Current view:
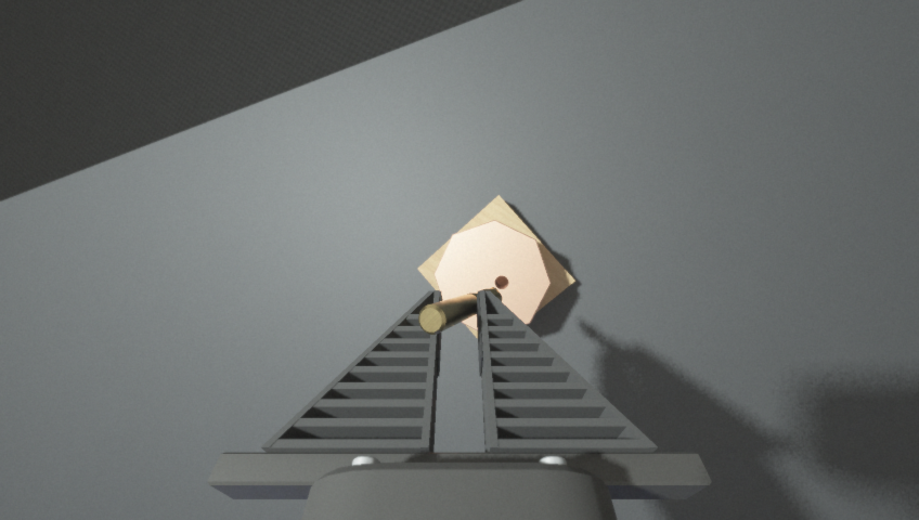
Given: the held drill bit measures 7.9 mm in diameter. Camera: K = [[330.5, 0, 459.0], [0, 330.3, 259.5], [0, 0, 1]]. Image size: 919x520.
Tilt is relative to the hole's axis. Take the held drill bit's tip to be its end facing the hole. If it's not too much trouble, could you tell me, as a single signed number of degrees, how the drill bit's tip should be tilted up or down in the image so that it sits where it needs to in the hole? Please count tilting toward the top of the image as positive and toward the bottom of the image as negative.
+3.1°

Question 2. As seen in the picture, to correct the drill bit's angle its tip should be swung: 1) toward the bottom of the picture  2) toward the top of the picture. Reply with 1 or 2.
2

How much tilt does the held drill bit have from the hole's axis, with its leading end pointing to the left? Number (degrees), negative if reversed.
-10.9

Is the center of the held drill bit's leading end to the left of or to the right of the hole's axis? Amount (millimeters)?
Left, 0.6 mm
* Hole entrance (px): (501,282)
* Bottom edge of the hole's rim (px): (501,289)
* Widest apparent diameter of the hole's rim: 14 px
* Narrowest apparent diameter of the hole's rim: 14 px
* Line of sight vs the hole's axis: 7.3 degrees
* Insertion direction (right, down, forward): [0.16, -0.05, 0.99]

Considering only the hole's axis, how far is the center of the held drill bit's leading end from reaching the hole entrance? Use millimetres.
Unclear from nearly end-on: probably 39 to 59 mm. A side view would settle it.
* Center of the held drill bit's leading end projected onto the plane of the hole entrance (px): (500,282)
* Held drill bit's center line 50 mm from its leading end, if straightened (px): (487,319)
